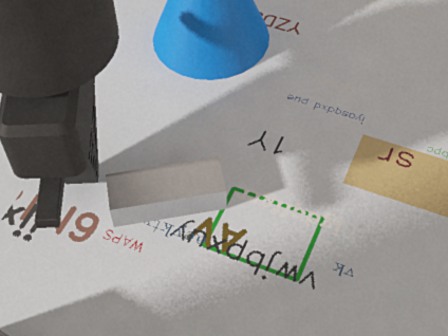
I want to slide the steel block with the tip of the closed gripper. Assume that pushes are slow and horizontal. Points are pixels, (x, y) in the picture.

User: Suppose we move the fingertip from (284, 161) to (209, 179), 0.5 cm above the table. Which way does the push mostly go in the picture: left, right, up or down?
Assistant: left

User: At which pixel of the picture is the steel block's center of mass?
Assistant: (166, 191)

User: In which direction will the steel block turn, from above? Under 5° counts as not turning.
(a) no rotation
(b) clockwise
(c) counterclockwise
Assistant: a
